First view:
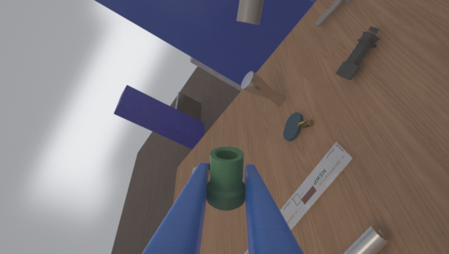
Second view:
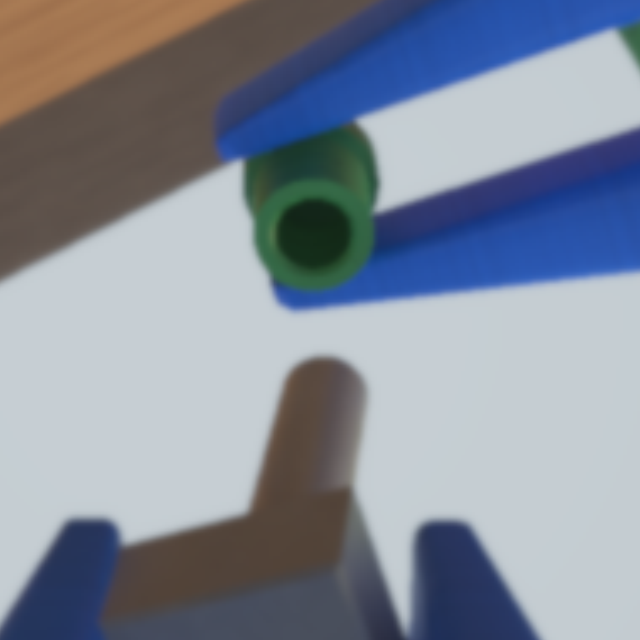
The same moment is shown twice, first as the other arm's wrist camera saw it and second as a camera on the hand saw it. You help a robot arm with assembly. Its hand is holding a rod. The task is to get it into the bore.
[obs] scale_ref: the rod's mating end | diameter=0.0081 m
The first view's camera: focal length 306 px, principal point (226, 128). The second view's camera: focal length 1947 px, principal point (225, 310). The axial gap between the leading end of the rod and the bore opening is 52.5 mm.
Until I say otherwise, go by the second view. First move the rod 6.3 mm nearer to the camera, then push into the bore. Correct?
No. That move goes the wrong way. Tilt the rod's back end 6 deg to the right and 6 deg further from the camera, pivoting on its tip. Move the rod 6.3 mm further from the camera. Then guide it straight in.
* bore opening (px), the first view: (227, 153)
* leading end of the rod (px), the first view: (247, 22)
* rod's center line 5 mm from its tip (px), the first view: (250, 7)
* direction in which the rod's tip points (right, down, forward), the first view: [-0.15, 0.94, 0.30]
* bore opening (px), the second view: (313, 236)
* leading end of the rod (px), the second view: (324, 396)
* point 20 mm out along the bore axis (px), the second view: (316, 308)
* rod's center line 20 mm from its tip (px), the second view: (304, 487)
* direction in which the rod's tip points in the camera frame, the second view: [0.13, -0.33, 0.93]
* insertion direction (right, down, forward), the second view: [0.02, -0.42, 0.90]
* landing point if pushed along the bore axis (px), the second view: (313, 186)
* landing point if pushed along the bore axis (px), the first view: (241, 156)
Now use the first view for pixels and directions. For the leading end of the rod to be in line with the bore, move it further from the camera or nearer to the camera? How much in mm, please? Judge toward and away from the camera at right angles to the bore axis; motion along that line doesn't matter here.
further, 1.9 mm
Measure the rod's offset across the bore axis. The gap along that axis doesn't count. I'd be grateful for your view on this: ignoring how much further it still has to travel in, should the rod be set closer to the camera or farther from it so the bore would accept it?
farther
